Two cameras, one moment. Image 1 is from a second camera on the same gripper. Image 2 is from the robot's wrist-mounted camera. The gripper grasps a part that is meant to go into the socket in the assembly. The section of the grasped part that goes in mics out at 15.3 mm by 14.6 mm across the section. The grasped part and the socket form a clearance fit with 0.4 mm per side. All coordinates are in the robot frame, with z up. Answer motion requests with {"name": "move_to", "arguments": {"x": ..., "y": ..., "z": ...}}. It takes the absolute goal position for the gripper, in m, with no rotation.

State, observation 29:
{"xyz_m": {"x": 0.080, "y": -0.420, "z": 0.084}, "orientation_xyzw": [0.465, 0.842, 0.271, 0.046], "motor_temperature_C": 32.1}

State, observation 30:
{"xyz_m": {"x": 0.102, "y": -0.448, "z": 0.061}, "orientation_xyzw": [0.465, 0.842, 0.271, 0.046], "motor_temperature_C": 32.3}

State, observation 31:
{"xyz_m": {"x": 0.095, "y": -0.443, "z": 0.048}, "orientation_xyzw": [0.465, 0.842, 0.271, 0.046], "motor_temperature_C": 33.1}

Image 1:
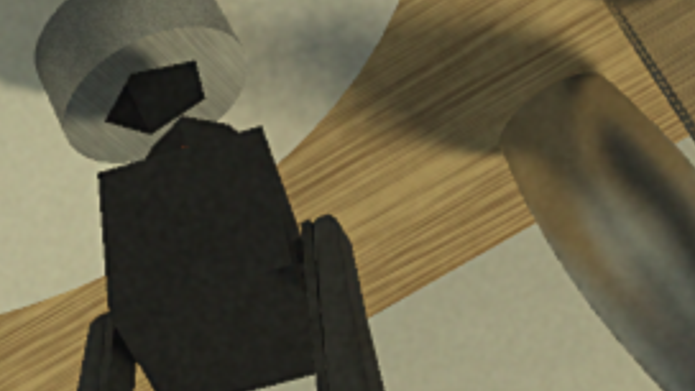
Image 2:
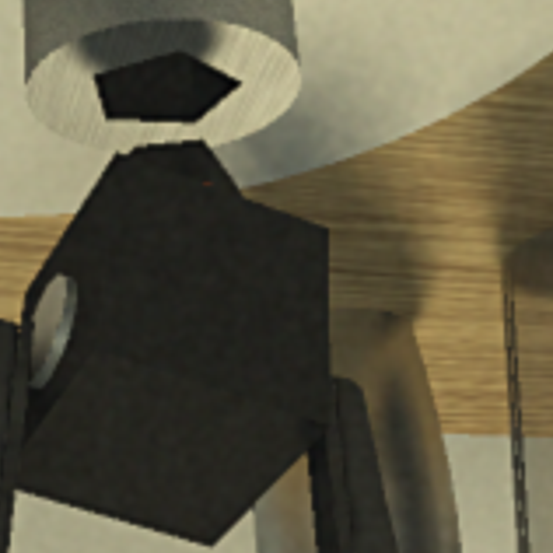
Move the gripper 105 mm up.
{"name": "move_to", "arguments": {"x": 0.095, "y": -0.443, "z": 0.153}}
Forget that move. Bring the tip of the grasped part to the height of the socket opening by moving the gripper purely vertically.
{"name": "move_to", "arguments": {"x": 0.095, "y": -0.443, "z": 0.039}}
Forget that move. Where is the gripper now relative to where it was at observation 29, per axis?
{"x": 0.015, "y": -0.023, "z": -0.036}
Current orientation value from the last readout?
[0.465, 0.842, 0.271, 0.046]
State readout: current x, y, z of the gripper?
{"x": 0.095, "y": -0.443, "z": 0.048}
